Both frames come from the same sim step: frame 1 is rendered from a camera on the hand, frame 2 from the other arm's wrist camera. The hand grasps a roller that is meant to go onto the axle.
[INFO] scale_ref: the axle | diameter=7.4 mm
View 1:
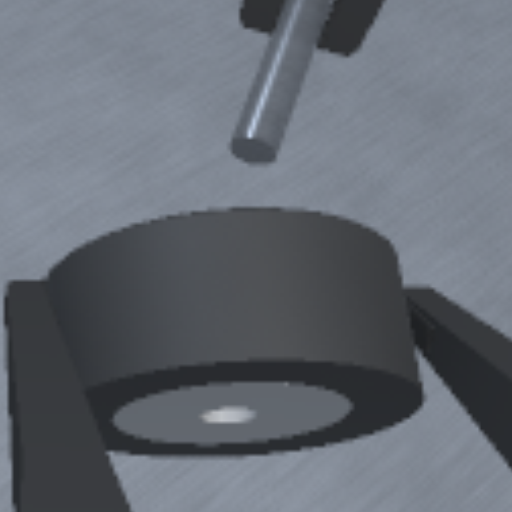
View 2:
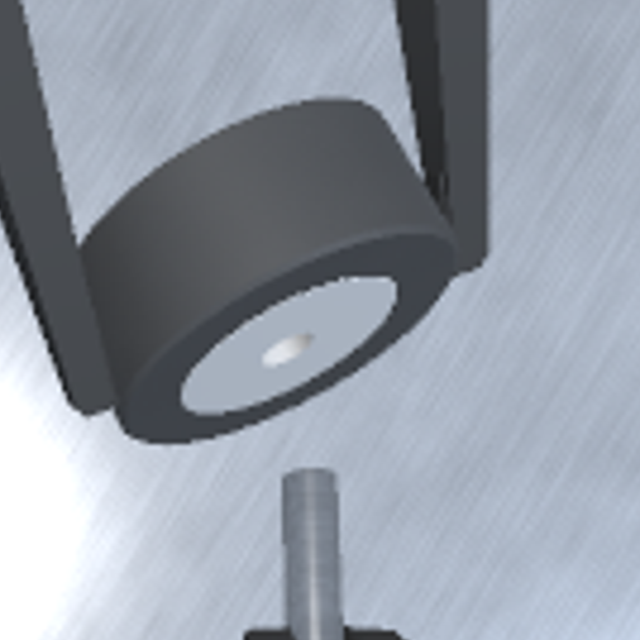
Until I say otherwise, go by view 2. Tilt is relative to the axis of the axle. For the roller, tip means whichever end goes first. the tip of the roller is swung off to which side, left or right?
right
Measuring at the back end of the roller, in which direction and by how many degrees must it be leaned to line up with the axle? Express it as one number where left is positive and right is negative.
-24°
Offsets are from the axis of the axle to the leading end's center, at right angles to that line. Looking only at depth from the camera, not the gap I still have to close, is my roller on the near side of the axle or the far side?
It's on the far side.
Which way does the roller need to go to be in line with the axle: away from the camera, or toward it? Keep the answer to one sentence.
It needs to go toward the camera.
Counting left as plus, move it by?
-2.4 mm
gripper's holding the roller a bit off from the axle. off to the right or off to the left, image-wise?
to the left
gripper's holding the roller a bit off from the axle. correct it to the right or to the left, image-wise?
to the right
